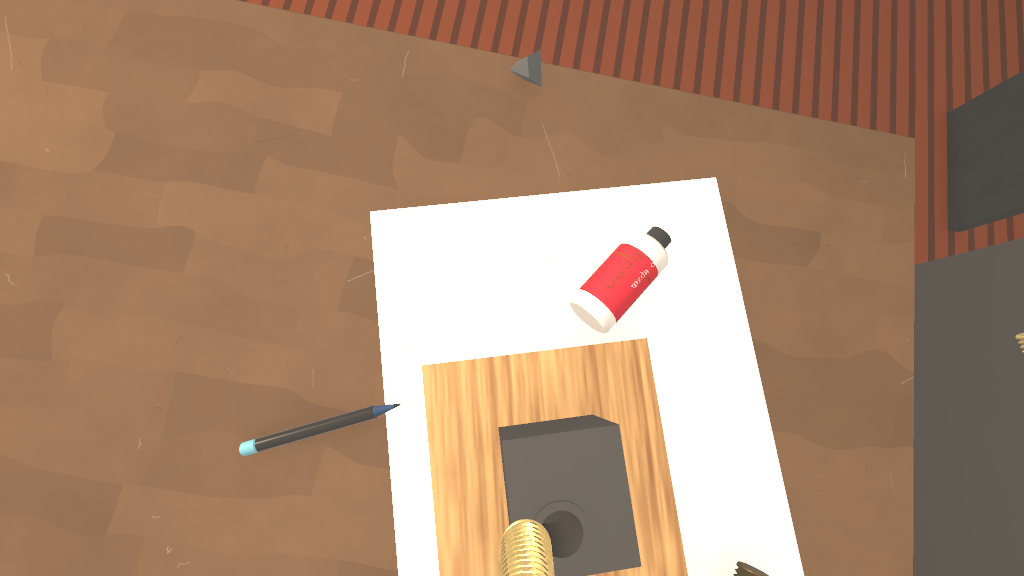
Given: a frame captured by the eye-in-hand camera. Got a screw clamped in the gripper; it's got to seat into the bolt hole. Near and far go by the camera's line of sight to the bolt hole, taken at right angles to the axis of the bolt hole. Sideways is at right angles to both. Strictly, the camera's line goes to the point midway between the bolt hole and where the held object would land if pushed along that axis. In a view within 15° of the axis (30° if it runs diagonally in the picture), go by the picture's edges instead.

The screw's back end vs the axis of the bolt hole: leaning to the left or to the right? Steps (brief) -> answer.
Tip at (526, 542)
10 mm back along its center line: (526, 557)
If it were straight, that would be at (528, 552)
The difference has a component of 4.0 px to the left
At about 2.74 px/mm, that's 4.0 / 2.74 = 1.5 mm
Its back end leans asin(1.5 / 10) = 9° that way, so its tip points to the right
Final answer: Left
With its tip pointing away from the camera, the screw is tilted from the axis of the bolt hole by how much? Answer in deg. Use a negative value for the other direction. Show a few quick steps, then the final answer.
Tip at (526, 542)
10 mm back along its center line: (526, 557)
If it were straight, that would be at (528, 552)
The difference has a component of 3.8 px further from the camera
At about 2.89 px/mm, that's 3.8 / 2.89 = 1.3 mm
Its back end leans asin(1.3 / 10) = 7° that way, so its tip points nearer to the camera
Final answer: -7
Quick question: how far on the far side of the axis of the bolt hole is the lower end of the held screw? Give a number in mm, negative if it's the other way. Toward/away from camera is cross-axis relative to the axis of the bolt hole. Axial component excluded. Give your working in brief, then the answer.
Tip at (526, 542), bolt hole at (561, 534)
Gap along the axis ≈ 46.8 mm
Pushed straight in, it lands at (517, 508)
Its miss has a component of 41.7 px nearer to the camera
Scale that way ≈ 2.16 px/mm
Offset = 41.7 / 2.16 = 19.3 mm
Final answer: -19.3
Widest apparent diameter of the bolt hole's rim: 47 px
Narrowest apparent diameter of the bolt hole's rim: 43 px
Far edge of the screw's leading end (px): (534, 564)
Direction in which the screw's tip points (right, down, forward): [0.02, 0.01, 1.00]
